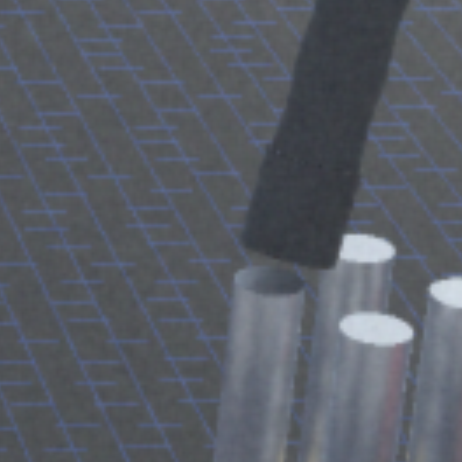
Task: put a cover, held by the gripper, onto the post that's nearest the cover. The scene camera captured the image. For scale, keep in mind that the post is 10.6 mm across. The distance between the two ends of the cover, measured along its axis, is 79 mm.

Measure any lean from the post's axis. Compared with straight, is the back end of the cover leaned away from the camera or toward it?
Away from the camera
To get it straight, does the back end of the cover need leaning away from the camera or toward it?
Toward the camera
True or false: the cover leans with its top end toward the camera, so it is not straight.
False
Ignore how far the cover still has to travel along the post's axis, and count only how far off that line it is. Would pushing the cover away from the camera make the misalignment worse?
Yes
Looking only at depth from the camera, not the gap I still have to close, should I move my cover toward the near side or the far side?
Toward the near side.
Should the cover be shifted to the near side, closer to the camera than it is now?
Yes
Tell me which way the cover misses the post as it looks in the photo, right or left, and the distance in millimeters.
Right, 2.0 millimeters
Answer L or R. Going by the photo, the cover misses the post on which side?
R
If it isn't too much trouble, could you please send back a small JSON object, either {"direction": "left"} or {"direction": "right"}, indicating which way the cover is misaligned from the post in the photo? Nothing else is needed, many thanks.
{"direction": "right"}
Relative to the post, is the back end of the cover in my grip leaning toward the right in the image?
Yes
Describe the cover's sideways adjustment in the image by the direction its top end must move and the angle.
Left, 9°
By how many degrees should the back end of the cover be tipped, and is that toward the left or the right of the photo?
9°, toward the left.
